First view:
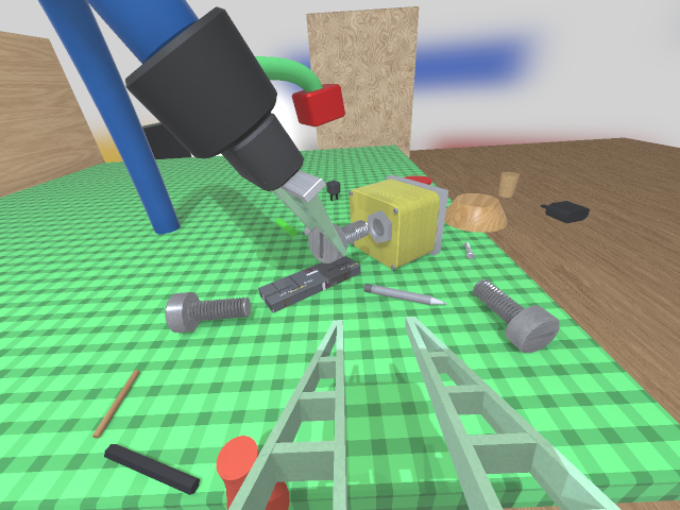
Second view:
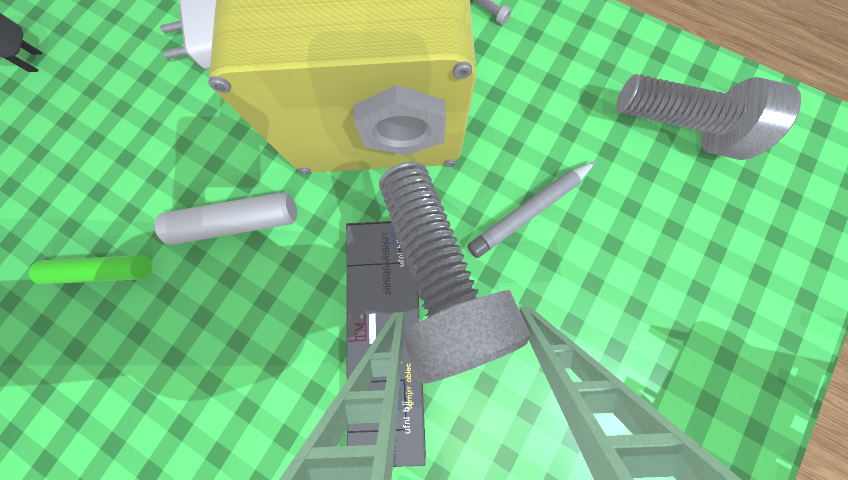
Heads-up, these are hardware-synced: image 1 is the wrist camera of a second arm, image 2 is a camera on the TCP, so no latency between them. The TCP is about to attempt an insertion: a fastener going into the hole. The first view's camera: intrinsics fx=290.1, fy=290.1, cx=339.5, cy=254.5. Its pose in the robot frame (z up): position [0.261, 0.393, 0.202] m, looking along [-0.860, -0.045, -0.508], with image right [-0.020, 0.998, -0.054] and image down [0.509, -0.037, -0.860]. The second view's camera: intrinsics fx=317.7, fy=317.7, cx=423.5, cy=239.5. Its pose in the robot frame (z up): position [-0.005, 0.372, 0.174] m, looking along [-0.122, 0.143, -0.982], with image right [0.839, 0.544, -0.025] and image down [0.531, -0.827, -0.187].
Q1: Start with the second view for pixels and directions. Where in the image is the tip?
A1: (402,176)

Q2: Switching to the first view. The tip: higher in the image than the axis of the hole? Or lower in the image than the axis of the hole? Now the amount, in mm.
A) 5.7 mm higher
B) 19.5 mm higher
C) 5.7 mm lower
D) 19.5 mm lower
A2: A

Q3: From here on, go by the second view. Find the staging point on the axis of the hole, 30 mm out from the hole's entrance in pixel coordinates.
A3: (404,201)

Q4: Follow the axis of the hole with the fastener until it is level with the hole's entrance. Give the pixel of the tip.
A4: (400,124)

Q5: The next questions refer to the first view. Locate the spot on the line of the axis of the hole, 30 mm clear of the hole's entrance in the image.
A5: (356,235)

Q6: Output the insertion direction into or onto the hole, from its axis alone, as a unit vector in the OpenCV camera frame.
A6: [0.82, -0.33, 0.47]

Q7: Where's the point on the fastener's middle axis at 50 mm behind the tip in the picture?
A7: (334,240)

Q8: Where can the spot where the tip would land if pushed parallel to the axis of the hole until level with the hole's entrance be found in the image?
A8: (377,222)

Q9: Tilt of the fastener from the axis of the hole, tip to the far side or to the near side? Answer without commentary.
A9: Far side

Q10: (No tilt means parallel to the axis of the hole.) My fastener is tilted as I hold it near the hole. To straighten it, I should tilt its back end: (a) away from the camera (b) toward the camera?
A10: a

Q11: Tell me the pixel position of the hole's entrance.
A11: (377,228)

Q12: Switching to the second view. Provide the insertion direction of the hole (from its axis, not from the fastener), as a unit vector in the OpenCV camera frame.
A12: [-0.05, -0.98, 0.19]

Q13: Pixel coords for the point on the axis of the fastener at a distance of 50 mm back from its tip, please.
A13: (450,300)

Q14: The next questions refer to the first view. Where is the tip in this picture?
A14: (362,228)

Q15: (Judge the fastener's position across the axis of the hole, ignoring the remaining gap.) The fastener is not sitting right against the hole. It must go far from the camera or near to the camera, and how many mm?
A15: Far from the camera, by 3.5 mm.

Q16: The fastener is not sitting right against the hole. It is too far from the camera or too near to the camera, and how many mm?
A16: Too near to the camera, by 3.5 mm.

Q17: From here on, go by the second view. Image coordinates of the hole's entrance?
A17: (402,132)

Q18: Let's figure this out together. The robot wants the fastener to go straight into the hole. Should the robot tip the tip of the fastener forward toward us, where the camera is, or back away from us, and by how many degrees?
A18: Forward toward us, 10 degrees.
